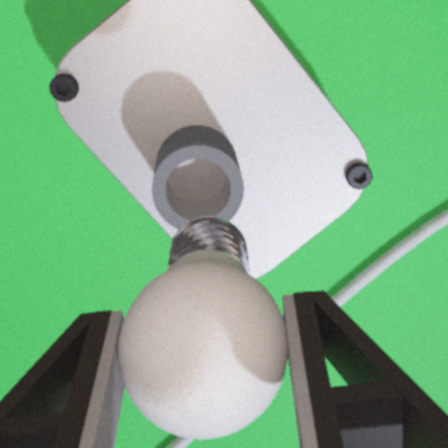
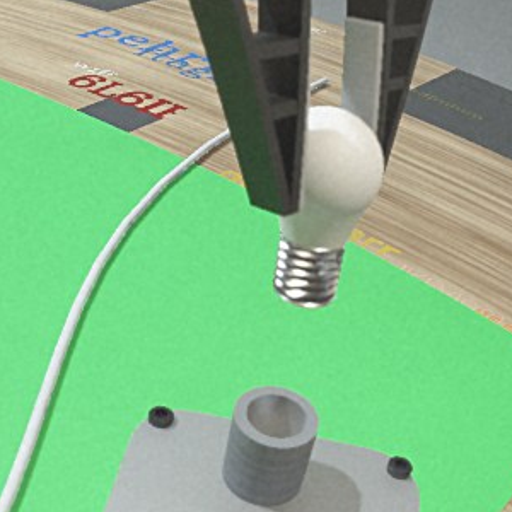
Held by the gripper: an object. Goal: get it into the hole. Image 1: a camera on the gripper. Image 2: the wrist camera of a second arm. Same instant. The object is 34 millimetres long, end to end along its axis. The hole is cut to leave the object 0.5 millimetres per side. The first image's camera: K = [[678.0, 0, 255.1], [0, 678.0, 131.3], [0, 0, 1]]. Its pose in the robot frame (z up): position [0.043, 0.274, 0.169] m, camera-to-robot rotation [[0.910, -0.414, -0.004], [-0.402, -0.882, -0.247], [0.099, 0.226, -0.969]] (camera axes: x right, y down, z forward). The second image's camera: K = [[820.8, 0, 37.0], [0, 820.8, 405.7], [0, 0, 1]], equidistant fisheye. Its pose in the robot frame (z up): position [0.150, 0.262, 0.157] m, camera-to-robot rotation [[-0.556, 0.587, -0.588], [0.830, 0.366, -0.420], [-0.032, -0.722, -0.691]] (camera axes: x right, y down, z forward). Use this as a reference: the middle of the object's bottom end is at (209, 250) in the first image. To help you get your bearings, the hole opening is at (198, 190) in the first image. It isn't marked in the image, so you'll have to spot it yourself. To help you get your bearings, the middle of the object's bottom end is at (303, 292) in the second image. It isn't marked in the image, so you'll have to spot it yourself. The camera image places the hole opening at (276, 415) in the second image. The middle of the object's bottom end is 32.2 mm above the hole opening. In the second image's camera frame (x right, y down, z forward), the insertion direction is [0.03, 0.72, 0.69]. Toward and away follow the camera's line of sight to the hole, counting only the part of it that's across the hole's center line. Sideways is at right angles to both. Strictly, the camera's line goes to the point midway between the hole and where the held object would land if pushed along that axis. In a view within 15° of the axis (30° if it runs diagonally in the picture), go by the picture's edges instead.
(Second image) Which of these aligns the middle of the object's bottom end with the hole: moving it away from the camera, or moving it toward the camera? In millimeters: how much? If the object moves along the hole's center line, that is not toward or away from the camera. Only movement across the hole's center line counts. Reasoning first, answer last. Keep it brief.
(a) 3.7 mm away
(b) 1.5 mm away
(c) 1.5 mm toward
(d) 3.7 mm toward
The second image: leading end at (303, 292), hole at (276, 415)
The first image: leading end at (209, 250), hole at (198, 190)
Let g be the gap along the axis, d the offset away from the second image's camera, and s the offset to the right in the second image
s ≈ 0.0 mm
In the second image it looks 22.6 mm out along the axis: 0.73 g + 0.68 d = 22.6
In the first image it looks 1.2 mm across the axis (right is positive): -0.82 d - 0.57 s = 1.2
Solving: g = 32.3 mm, d = -1.5 mm
Answer: b
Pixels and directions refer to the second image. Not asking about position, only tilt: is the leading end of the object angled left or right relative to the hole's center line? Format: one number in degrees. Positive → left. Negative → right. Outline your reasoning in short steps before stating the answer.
Leading end at (303, 292)
30 mm back along its center line: (329, 136)
If it were straight, that would be at (331, 142)
The difference has a component of 3.1 px left
At about 6.15 px/mm, that's 3.1 / 6.15 = 0.5 mm
Its rear end leans asin(0.5 / 30) = 1° that way, so its leading end points right
Answer: -1
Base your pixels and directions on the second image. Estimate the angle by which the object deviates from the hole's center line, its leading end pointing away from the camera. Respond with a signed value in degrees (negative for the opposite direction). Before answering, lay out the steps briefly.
If it were straight, the object would be seen about 56° from end-on
It's seen about 61° from end-on
Its rear end leans 61 - 56 = 5° away from the camera, so its leading end points toward the camera
Answer: -5
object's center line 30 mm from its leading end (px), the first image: (202, 375)
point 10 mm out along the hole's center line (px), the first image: (199, 206)
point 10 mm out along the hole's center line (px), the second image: (285, 379)
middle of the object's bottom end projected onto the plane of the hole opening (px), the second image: (275, 420)
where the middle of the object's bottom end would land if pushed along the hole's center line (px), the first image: (204, 185)
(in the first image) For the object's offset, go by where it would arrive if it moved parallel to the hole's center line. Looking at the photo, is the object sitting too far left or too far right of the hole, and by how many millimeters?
Too far right, 1.2 mm
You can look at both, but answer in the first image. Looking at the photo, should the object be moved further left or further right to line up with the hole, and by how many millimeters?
Further left, 1.2 mm
